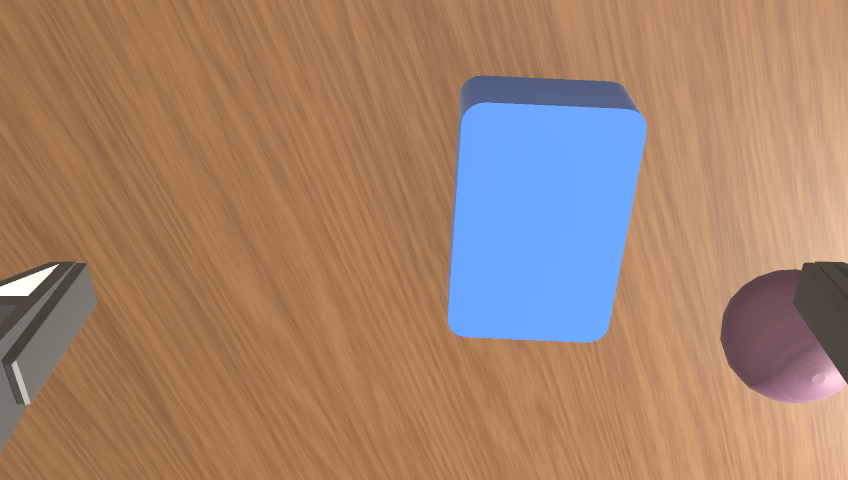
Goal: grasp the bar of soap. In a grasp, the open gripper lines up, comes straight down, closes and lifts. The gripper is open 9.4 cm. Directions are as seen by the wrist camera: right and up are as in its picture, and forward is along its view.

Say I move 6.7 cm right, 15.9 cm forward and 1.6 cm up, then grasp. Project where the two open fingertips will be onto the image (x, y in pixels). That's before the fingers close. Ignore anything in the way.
(489, 210) and (771, 210)

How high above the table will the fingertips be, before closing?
1.0 cm

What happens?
A finger hits the bar of soap on the way in.

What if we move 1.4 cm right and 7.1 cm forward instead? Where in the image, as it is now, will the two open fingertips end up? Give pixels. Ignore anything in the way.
(287, 265) and (709, 265)

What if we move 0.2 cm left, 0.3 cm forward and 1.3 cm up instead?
(89, 188) and (769, 186)

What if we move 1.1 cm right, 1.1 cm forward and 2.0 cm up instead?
(199, 146) and (835, 144)
